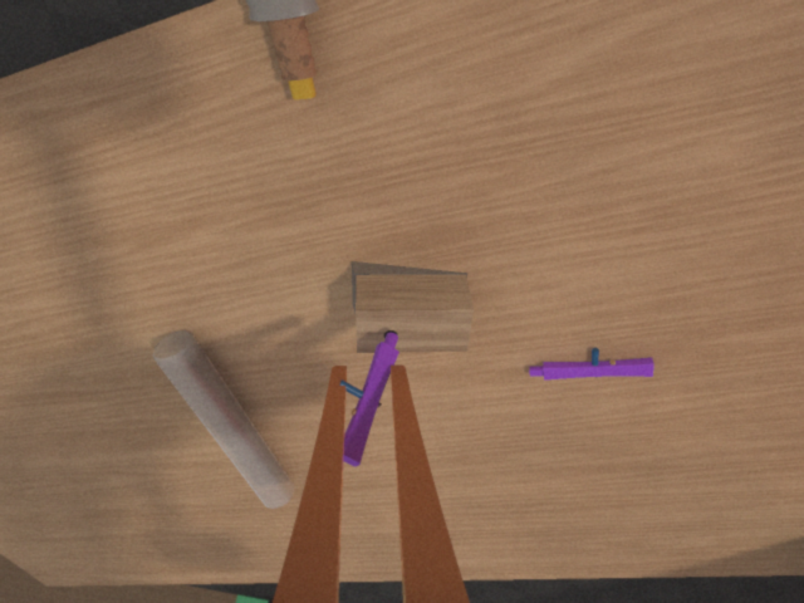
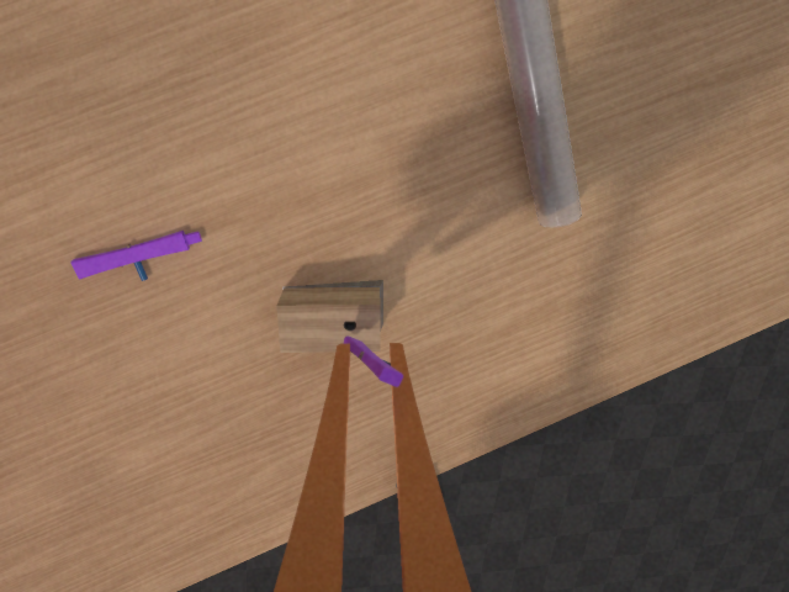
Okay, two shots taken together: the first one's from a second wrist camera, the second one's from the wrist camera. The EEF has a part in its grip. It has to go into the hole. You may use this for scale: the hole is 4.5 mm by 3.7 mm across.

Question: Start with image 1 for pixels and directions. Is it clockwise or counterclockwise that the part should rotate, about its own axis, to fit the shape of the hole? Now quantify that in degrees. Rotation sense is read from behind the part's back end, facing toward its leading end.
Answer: Can't tell exactly from this view: somewhere between 19° counterclockwise and 49° counterclockwise. I'd look again from closer, or from another side.

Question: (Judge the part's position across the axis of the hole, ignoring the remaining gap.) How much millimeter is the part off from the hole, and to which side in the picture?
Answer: 1 mm to the right

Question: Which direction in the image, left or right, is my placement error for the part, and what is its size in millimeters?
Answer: Right, 1 mm

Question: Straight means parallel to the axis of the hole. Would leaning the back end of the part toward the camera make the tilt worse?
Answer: No

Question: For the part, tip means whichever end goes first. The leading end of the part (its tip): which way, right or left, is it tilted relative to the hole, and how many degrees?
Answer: Right, 19°

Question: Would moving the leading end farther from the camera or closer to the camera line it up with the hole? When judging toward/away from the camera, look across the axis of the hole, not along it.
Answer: Farther

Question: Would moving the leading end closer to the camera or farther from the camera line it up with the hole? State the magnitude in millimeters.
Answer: 4 mm farther
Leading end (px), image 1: (392, 336)
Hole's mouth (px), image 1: (390, 335)
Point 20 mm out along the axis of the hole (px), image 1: (392, 379)
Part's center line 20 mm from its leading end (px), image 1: (374, 386)
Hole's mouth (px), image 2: (349, 325)
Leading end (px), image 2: (348, 340)
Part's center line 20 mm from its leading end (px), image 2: (365, 354)
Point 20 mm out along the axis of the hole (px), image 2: (348, 349)
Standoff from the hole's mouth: 5 mm
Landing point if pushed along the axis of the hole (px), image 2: (349, 335)
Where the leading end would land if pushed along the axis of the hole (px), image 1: (392, 326)
